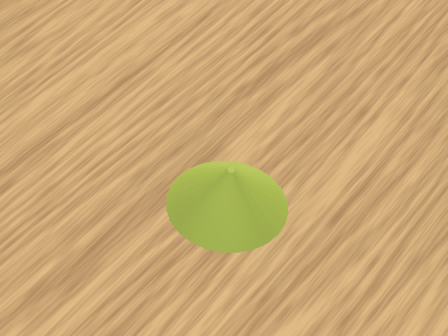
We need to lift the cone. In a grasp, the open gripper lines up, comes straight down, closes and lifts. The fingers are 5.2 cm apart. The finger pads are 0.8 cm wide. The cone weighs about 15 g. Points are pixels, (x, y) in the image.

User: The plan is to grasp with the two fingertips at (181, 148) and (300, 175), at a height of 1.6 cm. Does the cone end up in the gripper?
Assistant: No
